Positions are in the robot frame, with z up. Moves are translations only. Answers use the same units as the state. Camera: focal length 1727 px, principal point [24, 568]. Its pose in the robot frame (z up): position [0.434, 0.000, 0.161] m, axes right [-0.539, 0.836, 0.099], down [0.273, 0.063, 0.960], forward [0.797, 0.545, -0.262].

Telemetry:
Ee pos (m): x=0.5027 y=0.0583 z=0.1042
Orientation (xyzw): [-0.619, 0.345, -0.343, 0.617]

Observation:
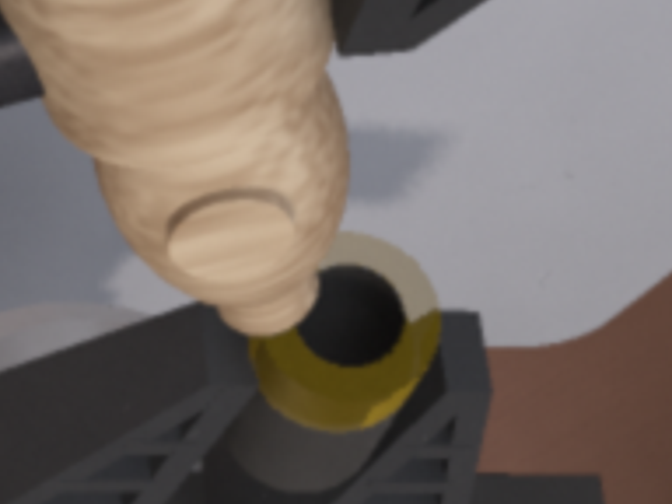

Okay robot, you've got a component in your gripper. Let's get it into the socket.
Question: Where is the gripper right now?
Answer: x=0.5027 y=0.0583 z=0.1042

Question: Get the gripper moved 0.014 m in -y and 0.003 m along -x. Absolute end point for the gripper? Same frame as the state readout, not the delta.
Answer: x=0.4997 y=0.0443 z=0.1042
